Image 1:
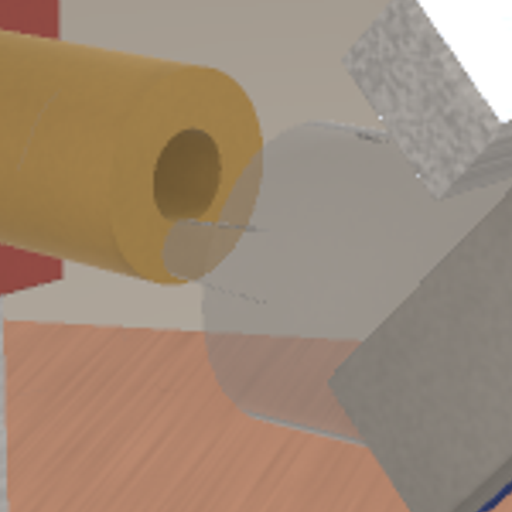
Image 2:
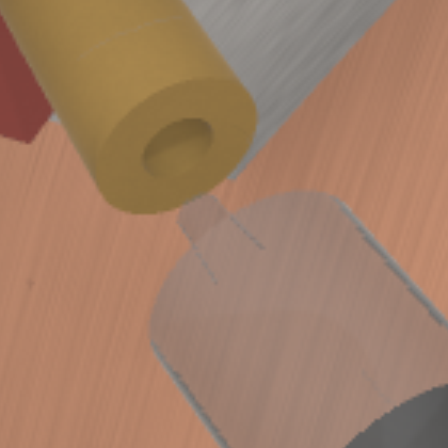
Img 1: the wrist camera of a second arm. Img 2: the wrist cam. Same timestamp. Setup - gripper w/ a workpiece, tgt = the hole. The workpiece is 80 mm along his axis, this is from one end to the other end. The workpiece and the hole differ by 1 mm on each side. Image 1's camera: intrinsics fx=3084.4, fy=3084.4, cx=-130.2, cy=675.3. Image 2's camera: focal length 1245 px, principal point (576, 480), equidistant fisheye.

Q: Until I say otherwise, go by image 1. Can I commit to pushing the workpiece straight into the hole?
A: Not yet. Tilt the workpiece's back end 4 deg nearer to the camera, pivoting on its tip. Shift the workpiece 6 mm toward the top of the picture and 2 mm further from the camera. Then push it straight in.
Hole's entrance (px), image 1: (187, 176)
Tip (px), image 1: (181, 248)
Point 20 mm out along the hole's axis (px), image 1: (376, 218)
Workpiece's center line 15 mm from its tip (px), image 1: (333, 280)
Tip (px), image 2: (197, 211)
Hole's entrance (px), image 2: (178, 148)
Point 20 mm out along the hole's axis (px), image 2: (270, 291)
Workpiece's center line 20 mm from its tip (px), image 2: (301, 344)
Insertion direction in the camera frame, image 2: [-0.57, -0.77, 0.29]
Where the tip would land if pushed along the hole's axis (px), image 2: (182, 188)
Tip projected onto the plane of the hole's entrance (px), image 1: (150, 240)
